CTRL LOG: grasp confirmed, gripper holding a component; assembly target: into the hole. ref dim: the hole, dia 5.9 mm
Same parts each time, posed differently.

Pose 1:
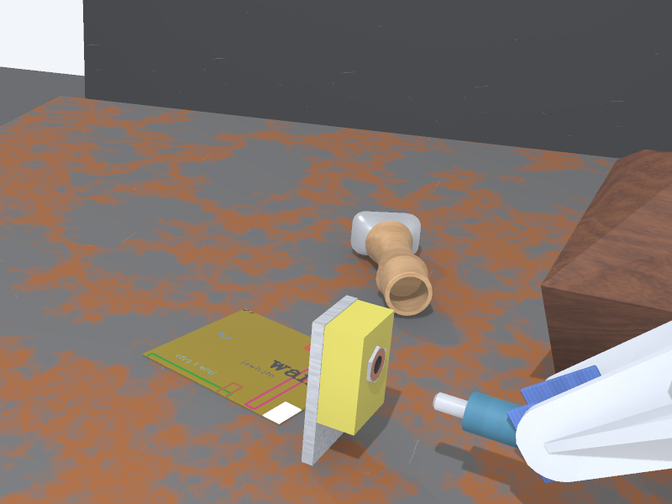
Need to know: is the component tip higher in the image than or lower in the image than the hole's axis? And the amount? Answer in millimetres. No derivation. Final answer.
Lower, 5.1 mm
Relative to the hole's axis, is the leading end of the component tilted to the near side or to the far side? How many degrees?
0 degrees
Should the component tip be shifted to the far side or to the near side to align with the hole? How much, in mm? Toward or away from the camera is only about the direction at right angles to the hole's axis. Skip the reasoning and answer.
Near side, 3.0 mm
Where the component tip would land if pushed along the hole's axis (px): (375, 381)

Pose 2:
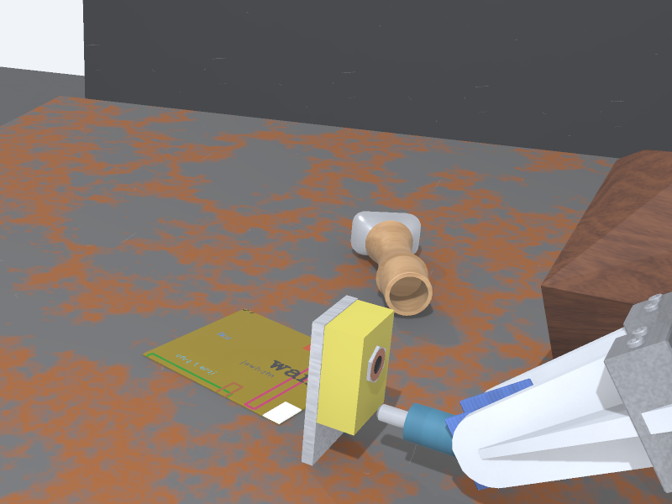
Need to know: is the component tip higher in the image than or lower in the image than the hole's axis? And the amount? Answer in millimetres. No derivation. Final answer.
Lower, 13.9 mm
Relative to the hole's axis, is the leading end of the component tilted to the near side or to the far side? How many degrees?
Far side, 1 degree
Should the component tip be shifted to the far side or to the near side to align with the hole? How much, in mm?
Near side, 12.2 mm
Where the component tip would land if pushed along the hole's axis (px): (376, 410)

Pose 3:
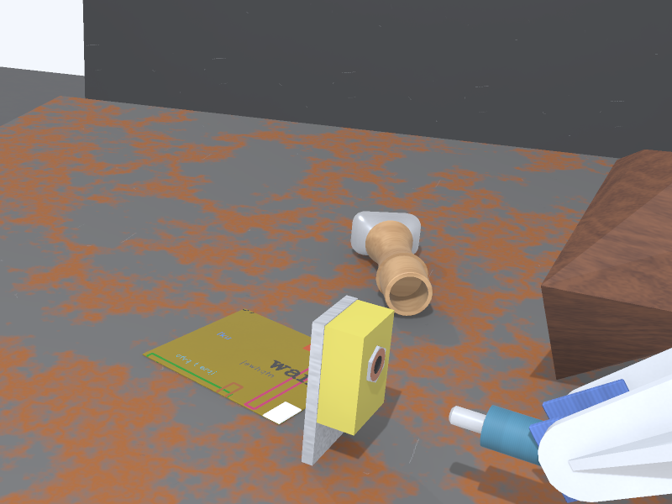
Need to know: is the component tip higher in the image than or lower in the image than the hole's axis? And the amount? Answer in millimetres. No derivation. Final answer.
Lower, 7.4 mm
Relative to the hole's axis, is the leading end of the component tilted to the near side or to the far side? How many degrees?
0 degrees
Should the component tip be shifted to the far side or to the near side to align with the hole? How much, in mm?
Far side, 7.9 mm
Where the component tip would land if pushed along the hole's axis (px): (362, 385)

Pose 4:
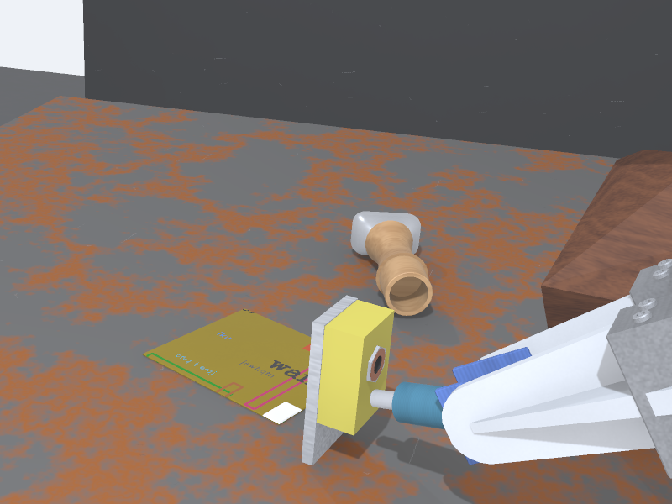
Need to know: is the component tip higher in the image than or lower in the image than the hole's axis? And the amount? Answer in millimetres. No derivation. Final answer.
Lower, 10.2 mm
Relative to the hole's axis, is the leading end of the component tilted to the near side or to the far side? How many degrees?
Far side, 16 degrees
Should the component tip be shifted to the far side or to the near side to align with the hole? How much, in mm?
Far side, 0.3 mm
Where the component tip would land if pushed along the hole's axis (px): (367, 396)

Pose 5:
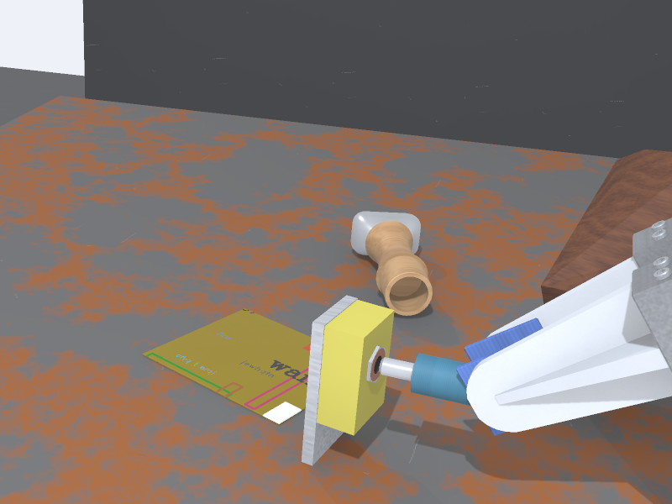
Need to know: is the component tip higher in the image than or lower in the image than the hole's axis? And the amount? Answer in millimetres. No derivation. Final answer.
Higher, 0.1 mm
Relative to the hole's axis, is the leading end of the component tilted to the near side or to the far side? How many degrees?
Near side, 8 degrees
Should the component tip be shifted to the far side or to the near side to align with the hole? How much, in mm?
Far side, 2.2 mm
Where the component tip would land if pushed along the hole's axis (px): (375, 363)

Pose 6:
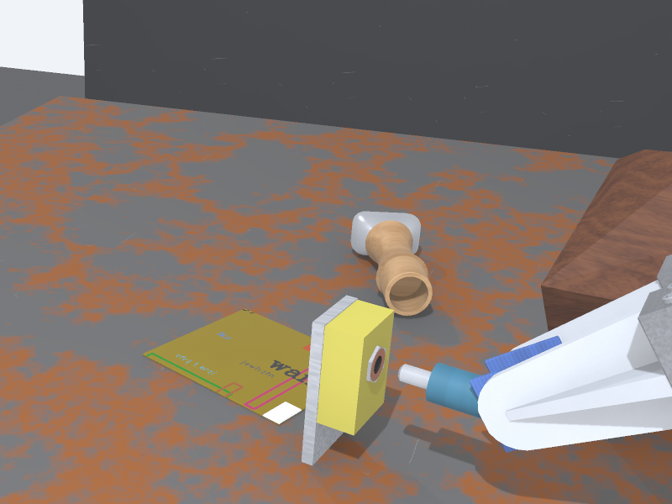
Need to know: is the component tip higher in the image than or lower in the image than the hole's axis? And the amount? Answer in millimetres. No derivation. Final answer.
0.0 mm
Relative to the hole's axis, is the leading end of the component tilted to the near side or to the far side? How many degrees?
0 degrees
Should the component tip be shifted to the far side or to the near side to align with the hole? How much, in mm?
0.0 mm
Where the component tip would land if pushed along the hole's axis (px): (377, 364)

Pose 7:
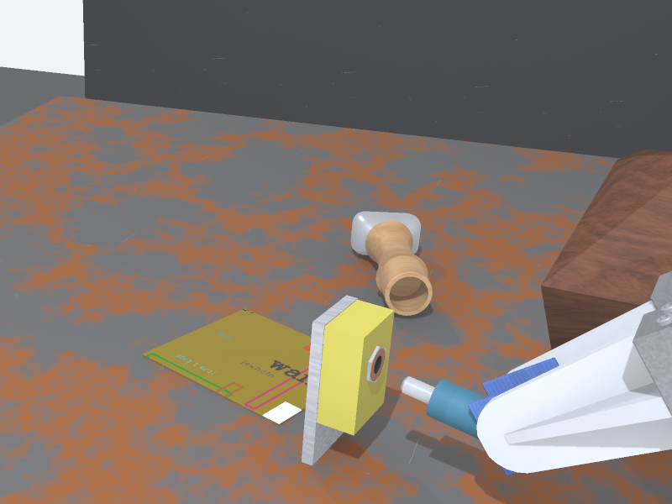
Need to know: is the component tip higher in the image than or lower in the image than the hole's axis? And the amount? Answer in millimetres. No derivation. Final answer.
Lower, 3.1 mm
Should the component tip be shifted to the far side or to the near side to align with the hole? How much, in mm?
Near side, 2.2 mm
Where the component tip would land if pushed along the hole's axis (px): (376, 374)

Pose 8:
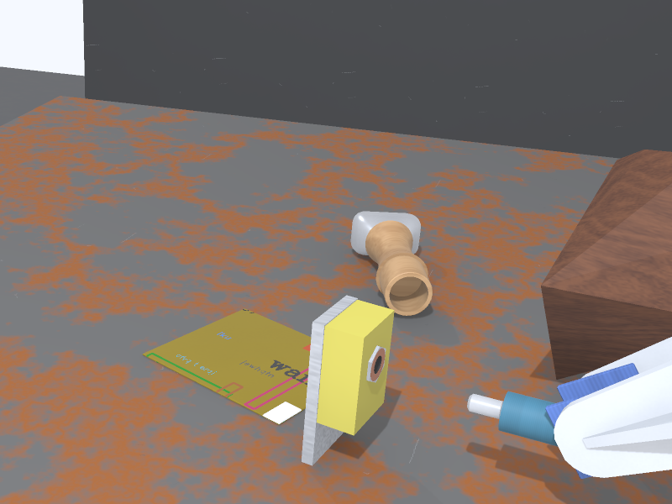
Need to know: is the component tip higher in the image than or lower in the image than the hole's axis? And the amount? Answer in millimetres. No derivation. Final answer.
Lower, 2.5 mm
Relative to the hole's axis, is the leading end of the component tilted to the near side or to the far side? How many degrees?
Near side, 3 degrees
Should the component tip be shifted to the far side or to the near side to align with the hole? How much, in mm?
Near side, 8.9 mm
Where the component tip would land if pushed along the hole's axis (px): (383, 374)
